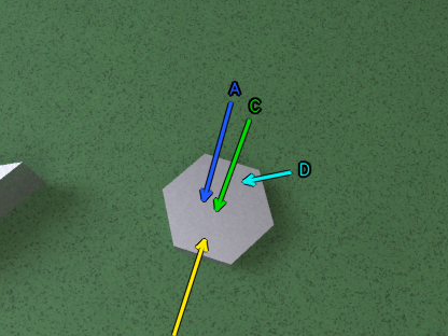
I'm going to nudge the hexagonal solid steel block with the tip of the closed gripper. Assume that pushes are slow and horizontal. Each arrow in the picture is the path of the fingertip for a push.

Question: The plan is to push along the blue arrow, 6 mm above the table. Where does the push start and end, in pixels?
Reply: From [230, 103] to [203, 199]

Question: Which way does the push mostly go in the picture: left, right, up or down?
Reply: down

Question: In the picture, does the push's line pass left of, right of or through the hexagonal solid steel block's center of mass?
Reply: Left of it

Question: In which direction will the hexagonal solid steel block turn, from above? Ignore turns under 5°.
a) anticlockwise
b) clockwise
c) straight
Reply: a
